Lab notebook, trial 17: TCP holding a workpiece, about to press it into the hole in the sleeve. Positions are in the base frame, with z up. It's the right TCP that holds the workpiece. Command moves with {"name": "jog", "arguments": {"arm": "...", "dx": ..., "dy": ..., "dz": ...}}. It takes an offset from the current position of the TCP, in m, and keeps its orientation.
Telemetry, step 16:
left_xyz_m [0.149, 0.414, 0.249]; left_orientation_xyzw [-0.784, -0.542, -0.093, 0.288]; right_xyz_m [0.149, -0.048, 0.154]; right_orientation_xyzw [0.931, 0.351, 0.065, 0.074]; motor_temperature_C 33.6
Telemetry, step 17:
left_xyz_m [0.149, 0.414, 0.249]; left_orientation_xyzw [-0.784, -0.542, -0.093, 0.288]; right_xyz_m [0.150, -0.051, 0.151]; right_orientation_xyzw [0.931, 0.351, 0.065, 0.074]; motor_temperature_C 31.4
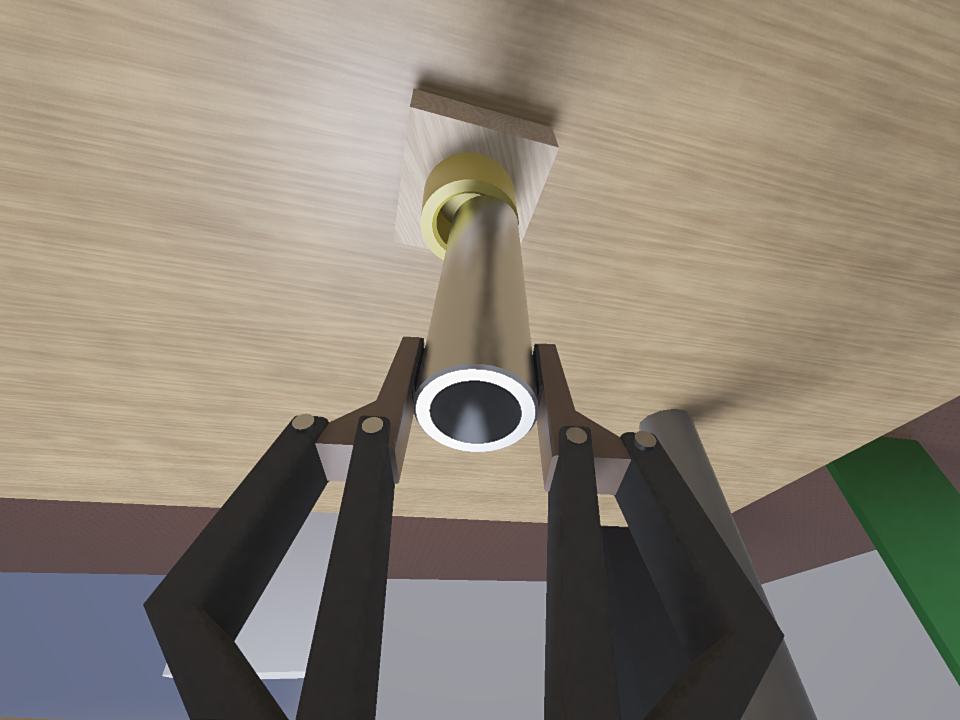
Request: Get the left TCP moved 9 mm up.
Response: {"name": "jog", "arguments": {"arm": "left", "dx": 0.000, "dy": 0.000, "dz": 0.009}}

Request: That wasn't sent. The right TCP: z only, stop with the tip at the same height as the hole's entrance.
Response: {"name": "jog", "arguments": {"arm": "right", "dx": 0.000, "dy": 0.000, "dz": -0.005}}
